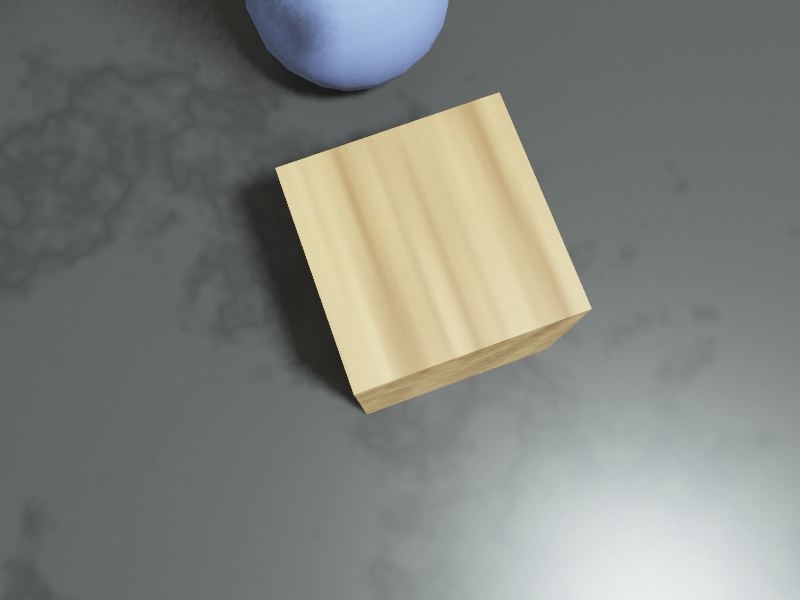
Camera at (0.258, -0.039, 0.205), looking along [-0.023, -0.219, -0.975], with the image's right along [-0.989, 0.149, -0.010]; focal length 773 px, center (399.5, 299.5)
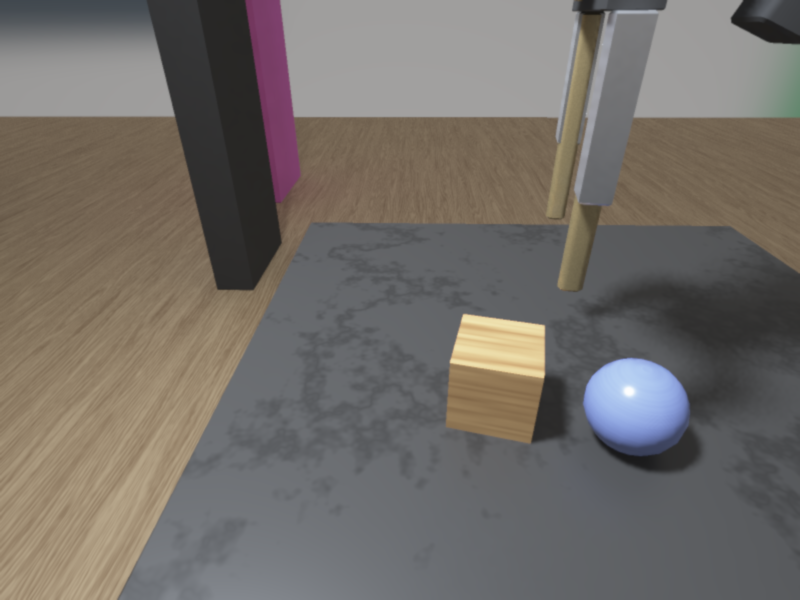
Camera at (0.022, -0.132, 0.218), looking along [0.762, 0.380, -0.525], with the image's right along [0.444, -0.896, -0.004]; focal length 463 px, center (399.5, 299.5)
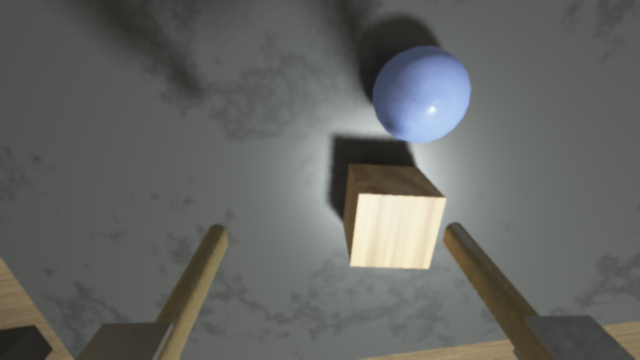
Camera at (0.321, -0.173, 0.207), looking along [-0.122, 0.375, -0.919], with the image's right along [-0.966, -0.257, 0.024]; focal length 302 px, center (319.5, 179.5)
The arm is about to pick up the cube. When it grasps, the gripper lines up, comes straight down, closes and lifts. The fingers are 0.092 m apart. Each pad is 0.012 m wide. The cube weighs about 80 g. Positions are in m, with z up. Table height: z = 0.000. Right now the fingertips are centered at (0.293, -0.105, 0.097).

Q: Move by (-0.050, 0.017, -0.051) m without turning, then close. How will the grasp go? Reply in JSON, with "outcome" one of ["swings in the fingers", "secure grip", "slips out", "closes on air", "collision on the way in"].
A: {"outcome": "secure grip"}

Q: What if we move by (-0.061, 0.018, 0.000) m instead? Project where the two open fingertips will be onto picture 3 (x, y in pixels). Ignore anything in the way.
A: (352, 292) and (543, 289)

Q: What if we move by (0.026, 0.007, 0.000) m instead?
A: (164, 236) and (380, 234)
